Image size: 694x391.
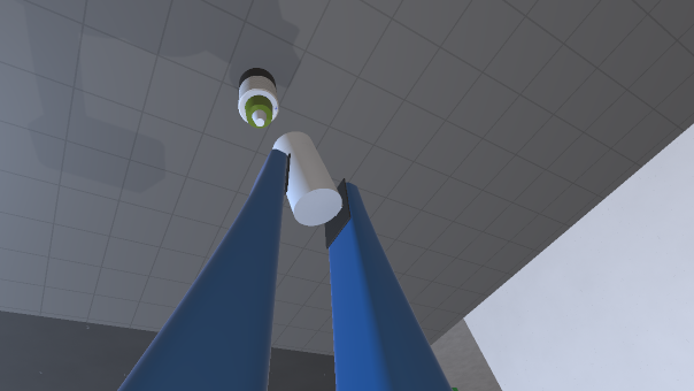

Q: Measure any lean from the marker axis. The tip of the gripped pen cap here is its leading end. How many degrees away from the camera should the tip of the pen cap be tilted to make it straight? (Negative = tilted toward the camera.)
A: 4°
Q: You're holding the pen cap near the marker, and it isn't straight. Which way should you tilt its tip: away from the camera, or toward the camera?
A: away
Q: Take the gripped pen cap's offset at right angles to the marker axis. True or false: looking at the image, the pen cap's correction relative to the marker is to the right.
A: False
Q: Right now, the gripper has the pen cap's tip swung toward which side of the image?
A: Left
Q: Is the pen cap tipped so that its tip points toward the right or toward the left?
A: Its tip points toward the left.
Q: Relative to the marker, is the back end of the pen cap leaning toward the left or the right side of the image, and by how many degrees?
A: Toward the right side, 8 degrees
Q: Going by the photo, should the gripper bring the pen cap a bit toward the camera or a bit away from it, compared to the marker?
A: A bit toward the camera, 1 mm.
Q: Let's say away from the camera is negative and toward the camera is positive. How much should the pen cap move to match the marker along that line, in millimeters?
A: +1 mm
